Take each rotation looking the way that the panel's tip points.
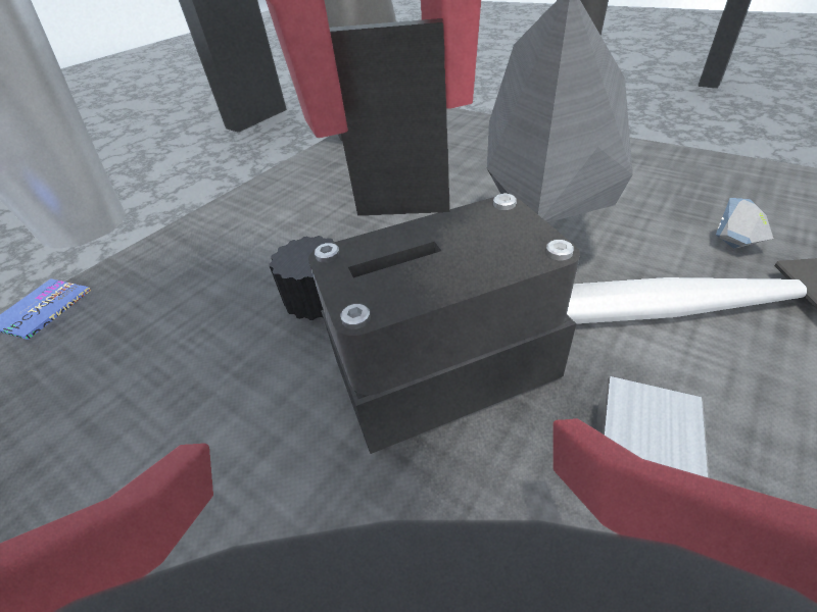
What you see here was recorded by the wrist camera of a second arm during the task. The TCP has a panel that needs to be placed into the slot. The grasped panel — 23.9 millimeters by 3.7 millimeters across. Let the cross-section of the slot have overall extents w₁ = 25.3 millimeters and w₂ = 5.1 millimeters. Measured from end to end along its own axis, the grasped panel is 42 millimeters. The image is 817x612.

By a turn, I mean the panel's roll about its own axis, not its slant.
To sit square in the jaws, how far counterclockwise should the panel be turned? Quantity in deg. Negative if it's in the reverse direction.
+25
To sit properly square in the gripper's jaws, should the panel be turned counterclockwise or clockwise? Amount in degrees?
Counterclockwise, 25°
